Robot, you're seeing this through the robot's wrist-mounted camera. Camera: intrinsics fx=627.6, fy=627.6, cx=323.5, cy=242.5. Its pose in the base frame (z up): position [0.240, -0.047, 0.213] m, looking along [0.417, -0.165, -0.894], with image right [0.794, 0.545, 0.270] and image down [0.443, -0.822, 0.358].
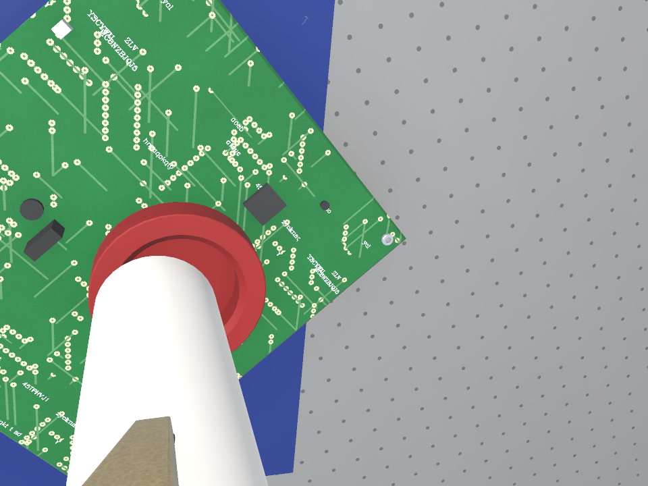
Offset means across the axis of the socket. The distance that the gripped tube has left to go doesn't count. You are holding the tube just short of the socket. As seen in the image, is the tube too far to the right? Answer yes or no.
No
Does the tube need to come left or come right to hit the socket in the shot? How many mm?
Right, 7 mm
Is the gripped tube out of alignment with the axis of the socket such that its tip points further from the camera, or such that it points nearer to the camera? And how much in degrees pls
2.4° further
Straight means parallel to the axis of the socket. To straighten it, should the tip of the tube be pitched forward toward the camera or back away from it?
The tip should be pitched forward toward the camera.
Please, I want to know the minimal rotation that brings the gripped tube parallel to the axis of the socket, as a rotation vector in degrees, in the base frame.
[2, 1, 0]
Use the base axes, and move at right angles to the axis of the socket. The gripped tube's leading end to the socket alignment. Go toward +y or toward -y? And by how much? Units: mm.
7 mm +y
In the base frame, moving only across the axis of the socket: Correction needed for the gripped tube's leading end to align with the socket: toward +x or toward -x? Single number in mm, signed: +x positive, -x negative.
4
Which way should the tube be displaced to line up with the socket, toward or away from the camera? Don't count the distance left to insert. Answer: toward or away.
toward
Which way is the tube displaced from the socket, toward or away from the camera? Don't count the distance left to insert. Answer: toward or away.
away
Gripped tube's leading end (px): (156, 311)
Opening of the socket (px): (180, 297)
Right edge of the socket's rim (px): (240, 289)
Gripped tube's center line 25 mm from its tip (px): (159, 350)
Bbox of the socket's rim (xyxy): [118, 241, 240, 349]
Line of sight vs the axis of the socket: 26.1°
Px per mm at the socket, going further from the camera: 2.9
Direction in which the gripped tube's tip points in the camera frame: [-0.27, -0.32, 0.91]
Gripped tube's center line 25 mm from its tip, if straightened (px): (159, 353)
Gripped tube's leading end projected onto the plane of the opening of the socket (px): (156, 310)
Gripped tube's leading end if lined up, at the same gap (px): (180, 298)
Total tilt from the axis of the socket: 2.4°
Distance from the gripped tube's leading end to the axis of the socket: 8 mm
